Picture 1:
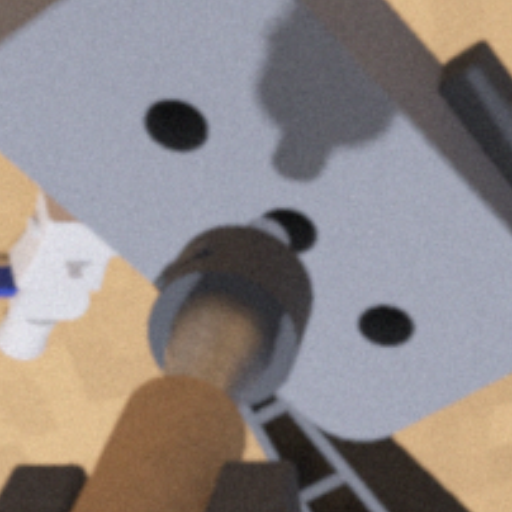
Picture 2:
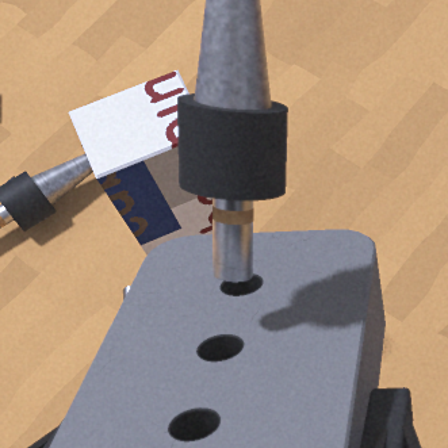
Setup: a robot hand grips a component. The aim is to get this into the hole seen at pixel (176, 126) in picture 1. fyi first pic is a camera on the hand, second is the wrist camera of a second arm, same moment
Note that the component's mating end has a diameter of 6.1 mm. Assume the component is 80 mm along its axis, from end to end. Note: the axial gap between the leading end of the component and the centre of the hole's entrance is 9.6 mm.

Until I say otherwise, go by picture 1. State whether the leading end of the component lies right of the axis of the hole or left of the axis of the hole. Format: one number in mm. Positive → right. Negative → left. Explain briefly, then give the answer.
Tip at (263, 241), hole at (176, 126)
Gap along the axis ≈ 9.6 mm
Pushed straight in, it lands at (273, 189)
Its miss has a component of 107.6 px right
Scale that way ≈ 8.8 px/mm
Offset = 107.6 / 8.8 = 12.2 mm
=> +12.2
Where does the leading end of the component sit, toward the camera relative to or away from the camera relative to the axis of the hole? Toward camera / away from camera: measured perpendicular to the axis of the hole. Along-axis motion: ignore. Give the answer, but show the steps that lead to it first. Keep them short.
Picture 1: tip at (263, 241), hole at (176, 126)
Picture 2: tip at (232, 275), hole at (241, 284)
Let g be the gap along the axis, d the offset away from picture 1's camera, and s the offset to the right in picture 1
s ≈ 12.2 mm
In picture 1 it looks 9.7 mm out along the axis: 0.62 g + 0.79 d - 0.04 s = 9.7
In picture 2 it looks 1.6 mm out along the axis: 0.86 g - 0.17 d - 0.48 s = 1.6
Solving: g = 9.7 mm, d = 5.3 mm
=> away
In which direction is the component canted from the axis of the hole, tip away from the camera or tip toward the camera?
away
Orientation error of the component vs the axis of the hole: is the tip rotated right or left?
right
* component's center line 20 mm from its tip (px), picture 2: (233, 146)
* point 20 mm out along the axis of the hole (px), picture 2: (215, 178)
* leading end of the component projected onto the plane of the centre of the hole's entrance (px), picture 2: (245, 326)
